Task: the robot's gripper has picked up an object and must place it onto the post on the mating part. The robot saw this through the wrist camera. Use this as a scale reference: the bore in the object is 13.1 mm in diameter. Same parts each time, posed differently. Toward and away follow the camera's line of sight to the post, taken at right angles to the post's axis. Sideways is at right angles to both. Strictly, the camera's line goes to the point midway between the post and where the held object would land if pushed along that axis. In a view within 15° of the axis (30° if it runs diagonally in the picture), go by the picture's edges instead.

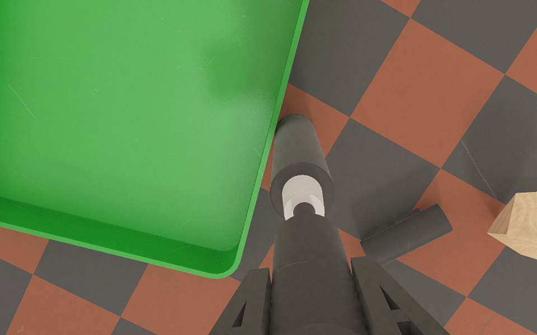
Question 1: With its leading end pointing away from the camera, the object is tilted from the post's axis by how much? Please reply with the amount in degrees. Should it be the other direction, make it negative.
0

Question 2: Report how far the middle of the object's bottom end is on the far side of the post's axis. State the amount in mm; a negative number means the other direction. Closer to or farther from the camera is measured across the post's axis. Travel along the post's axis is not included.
0.2

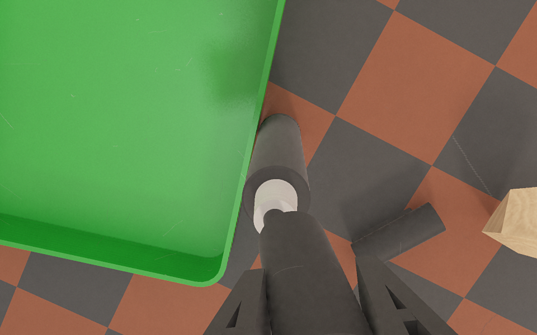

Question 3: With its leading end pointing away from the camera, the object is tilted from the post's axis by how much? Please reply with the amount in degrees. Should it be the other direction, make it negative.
-3

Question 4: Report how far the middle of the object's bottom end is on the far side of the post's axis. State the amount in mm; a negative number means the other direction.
0.7

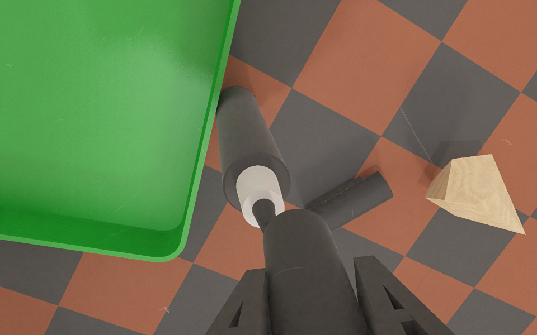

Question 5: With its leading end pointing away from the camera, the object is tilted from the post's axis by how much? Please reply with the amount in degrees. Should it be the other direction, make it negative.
3

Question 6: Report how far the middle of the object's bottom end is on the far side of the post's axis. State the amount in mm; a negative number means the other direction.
2.0

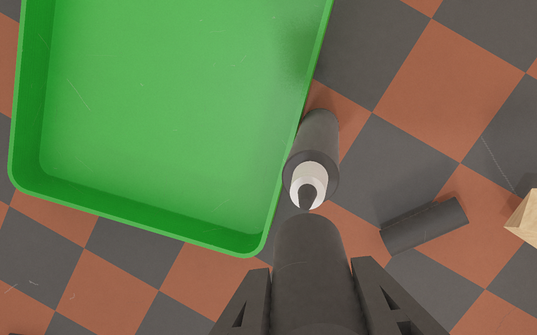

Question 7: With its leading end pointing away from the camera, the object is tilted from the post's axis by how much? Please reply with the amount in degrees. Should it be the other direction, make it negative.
1

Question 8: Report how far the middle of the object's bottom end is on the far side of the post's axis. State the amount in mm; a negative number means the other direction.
-0.9

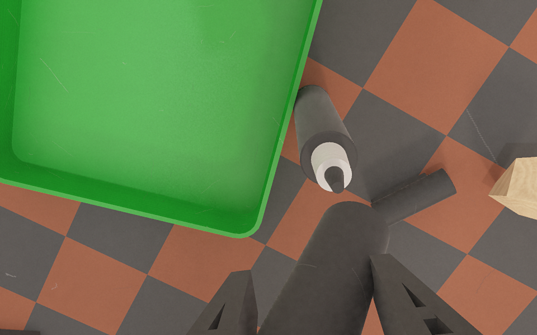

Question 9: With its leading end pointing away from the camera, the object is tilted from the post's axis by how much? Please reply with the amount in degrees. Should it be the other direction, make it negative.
0

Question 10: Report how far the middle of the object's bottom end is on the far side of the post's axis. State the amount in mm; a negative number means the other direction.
-1.8

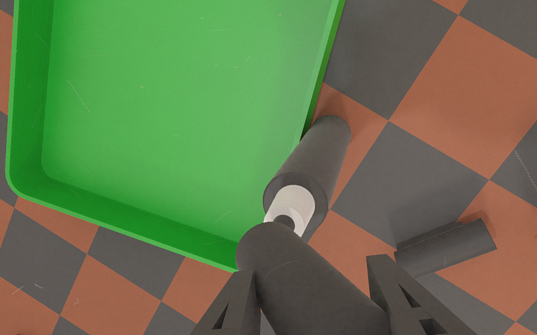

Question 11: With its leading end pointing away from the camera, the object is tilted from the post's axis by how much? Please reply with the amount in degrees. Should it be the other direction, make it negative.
20

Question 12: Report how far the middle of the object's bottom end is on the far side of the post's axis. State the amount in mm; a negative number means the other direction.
-0.2

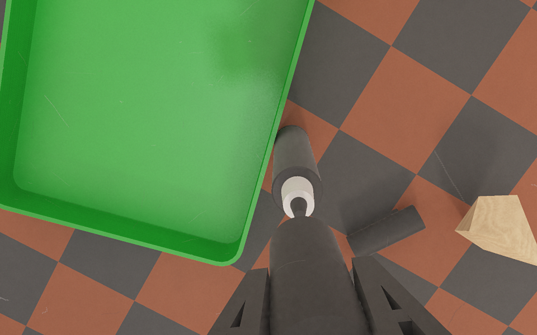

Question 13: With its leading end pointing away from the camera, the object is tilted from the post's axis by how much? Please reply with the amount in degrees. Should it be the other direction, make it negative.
2

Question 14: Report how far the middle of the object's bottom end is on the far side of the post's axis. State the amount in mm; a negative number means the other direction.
-8.7

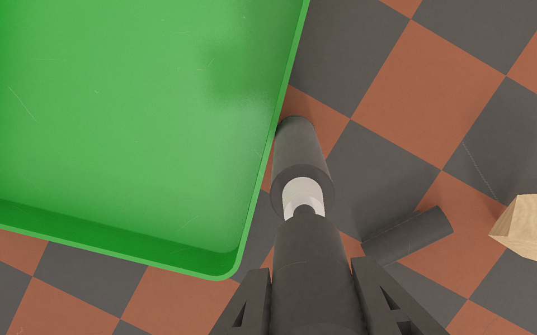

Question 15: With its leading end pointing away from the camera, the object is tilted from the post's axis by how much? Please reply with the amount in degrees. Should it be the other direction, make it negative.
0

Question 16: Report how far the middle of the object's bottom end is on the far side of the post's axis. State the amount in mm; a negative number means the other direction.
0.0
